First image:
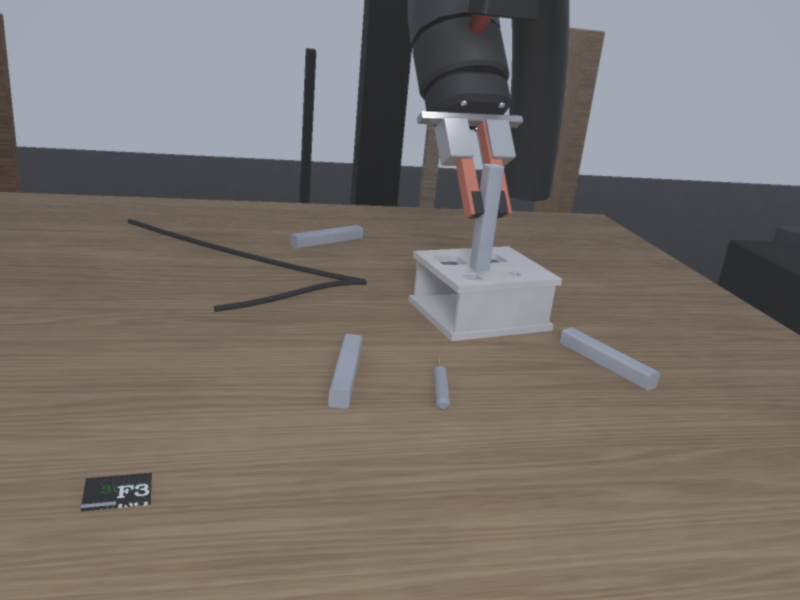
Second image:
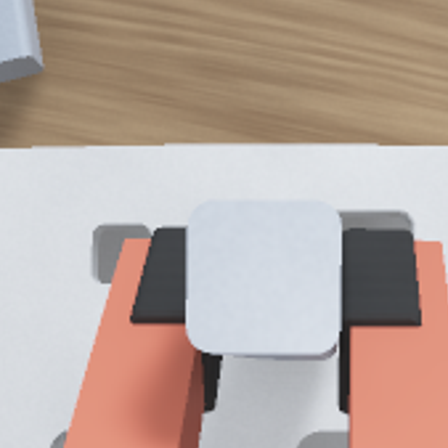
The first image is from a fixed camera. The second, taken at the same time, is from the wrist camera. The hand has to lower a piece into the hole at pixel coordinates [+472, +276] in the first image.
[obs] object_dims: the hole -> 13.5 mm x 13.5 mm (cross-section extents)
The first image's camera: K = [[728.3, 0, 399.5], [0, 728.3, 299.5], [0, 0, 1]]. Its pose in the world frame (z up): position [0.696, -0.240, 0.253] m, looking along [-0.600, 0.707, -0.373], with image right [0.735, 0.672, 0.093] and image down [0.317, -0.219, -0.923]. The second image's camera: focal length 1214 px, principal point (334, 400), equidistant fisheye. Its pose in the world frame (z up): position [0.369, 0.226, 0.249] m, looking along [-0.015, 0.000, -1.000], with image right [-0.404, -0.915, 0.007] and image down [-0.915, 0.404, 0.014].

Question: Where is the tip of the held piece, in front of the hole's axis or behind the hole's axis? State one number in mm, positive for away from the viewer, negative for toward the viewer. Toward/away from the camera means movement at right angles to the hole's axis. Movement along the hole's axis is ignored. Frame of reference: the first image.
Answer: 14.6

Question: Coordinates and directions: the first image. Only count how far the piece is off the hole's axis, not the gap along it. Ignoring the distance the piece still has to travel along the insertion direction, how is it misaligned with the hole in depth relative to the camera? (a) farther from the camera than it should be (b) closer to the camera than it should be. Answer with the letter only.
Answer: a

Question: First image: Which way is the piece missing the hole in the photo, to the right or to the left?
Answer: It's missing it to the right.

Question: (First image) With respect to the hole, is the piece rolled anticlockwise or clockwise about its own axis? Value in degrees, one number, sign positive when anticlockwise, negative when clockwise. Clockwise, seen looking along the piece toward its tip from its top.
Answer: 0

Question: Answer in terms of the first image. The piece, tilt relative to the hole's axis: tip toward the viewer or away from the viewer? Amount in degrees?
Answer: toward, 1 degree

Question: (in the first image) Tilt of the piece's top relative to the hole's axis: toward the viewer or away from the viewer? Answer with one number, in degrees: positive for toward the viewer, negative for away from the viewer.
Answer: -1

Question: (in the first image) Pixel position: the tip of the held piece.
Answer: (479, 268)

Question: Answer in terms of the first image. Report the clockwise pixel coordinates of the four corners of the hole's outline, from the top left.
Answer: (460, 274), (475, 273), (484, 279), (469, 280)

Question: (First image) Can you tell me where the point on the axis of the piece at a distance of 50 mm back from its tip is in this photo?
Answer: (487, 208)

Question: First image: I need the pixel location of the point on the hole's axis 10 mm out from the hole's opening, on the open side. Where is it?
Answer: (474, 264)

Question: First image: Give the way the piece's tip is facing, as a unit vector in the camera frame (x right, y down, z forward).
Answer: [-0.09, 0.93, 0.36]

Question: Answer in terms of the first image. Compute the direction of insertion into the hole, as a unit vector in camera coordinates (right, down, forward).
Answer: [-0.09, 0.92, 0.37]

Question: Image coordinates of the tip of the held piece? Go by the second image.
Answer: (295, 317)

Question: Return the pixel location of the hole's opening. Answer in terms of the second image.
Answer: (369, 254)

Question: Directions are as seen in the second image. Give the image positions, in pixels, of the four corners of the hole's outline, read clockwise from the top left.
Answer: (326, 211), (412, 212), (412, 297), (326, 296)

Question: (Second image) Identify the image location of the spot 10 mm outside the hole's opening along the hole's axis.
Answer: (372, 247)

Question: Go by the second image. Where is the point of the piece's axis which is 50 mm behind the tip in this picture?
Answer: (280, 298)

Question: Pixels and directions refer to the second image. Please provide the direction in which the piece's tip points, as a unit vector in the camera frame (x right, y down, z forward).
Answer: [0.00, -0.03, 1.00]

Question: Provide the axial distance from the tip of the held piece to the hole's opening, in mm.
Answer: 2.5 mm

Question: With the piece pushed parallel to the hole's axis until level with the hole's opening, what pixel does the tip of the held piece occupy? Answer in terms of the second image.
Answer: (295, 318)

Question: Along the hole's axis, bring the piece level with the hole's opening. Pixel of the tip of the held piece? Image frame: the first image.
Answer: (478, 271)
